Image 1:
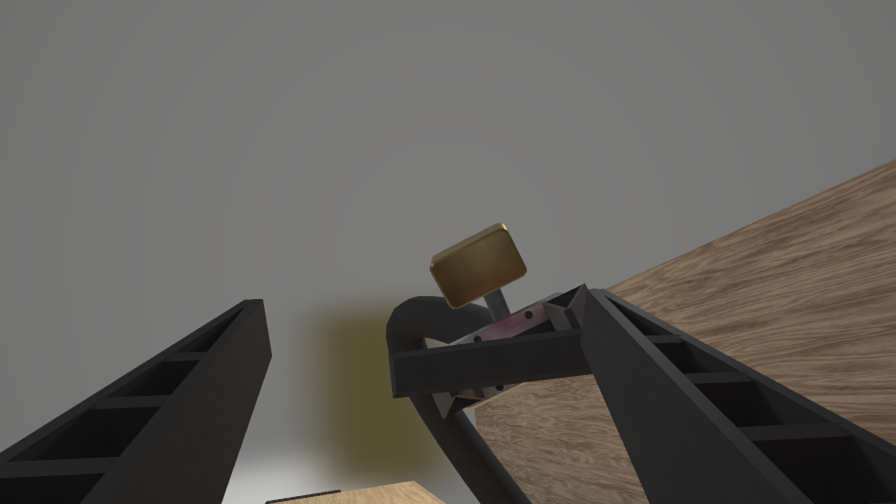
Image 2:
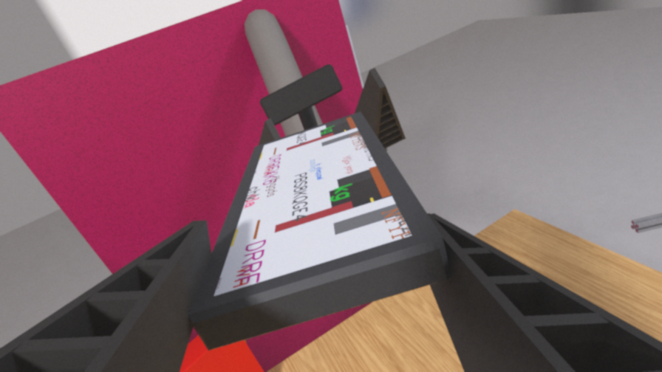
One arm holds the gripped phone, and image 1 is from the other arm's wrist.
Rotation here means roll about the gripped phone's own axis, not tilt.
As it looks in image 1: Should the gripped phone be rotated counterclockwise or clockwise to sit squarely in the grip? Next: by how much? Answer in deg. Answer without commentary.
Counterclockwise, 18°
